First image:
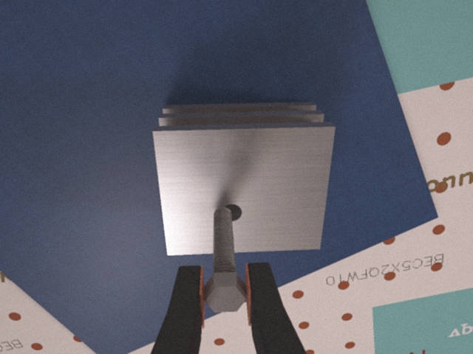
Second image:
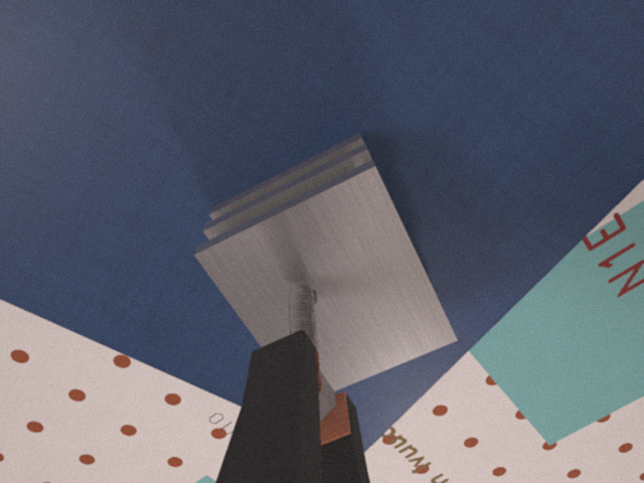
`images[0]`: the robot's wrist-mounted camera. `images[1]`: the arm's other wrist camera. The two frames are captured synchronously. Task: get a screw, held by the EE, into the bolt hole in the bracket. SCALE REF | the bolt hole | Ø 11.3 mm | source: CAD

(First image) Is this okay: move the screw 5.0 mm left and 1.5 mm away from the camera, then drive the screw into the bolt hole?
Not yet. That move goes the wrong way. Move the screw 5.0 mm right and 1.5 mm away from the camera. Then push it straight in.

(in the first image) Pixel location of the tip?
[222, 214]

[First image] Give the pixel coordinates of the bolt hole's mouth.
[231, 212]

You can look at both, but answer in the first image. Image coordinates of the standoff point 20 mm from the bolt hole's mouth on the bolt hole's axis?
[233, 234]

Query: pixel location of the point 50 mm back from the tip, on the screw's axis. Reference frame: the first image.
[224, 280]

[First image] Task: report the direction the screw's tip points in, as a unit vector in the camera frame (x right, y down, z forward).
[-0.05, -0.46, 0.89]

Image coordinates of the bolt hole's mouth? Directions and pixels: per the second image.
[304, 297]

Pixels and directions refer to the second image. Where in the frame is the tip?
[301, 291]

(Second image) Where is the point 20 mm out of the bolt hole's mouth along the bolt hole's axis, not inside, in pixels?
[305, 328]

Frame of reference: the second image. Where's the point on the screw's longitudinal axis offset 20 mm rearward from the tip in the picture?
[302, 322]

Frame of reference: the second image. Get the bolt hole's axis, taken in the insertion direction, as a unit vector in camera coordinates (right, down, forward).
[-0.05, -0.46, 0.89]

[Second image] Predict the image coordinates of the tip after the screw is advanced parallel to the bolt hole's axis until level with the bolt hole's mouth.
[301, 287]

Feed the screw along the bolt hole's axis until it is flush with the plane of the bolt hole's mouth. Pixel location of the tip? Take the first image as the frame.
[222, 211]

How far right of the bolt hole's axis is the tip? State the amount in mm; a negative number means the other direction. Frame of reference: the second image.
-1.0

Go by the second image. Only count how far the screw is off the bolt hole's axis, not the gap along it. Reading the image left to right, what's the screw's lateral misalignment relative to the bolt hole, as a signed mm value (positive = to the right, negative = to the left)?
-1.0 mm

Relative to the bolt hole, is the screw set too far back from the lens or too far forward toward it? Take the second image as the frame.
Too far forward toward the lens, 5.2 mm.

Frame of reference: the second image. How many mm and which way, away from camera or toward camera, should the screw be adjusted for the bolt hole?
5.2 mm away from the camera.
